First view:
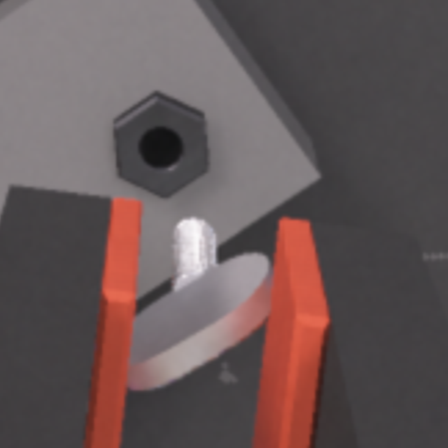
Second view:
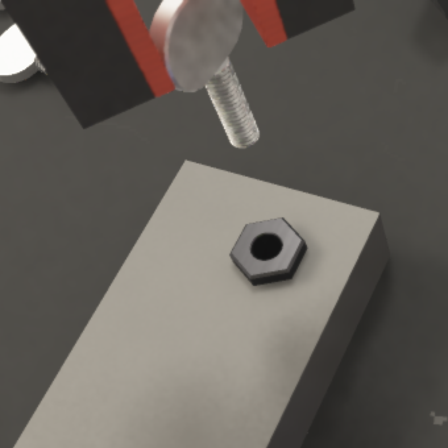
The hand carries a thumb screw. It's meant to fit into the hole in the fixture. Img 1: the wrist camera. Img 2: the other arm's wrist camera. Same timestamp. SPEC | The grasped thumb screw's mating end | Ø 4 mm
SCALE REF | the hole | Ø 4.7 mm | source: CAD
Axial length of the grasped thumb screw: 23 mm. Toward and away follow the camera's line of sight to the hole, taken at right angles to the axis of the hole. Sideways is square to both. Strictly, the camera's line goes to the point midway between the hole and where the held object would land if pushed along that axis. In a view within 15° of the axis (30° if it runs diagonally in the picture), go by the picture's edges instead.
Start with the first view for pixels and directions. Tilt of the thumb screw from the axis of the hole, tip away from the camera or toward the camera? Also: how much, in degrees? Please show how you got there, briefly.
If it were straight, the thumb screw would be seen about 23° from end-on
It's seen about 21° from end-on
Its rear end leans 23 - 21 = 2° toward the camera, so its tip points away from the camera
Final answer: Away, 2 degrees
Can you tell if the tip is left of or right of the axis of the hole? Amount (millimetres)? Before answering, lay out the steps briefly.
Tip at (194, 238), hole at (161, 149)
Gap along the axis ≈ 22.5 mm
Pushed straight in, it lands at (192, 151)
Its miss has a component of 31.2 px right
Scale that way ≈ 9.18 px/mm
Offset = 31.2 / 9.18 = 3.4 mm
Final answer: Right, 3.4 mm
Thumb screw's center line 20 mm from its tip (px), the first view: (197, 334)
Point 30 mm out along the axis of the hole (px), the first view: (155, 271)
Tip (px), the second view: (245, 137)
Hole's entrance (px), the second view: (266, 246)
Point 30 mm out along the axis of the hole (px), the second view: (203, 109)
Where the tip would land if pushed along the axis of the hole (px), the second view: (286, 236)
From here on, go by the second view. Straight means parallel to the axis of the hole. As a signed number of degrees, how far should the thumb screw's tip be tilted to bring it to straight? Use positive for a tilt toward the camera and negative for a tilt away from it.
-3°
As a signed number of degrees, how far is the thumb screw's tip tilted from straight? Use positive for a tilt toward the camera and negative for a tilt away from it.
+3°
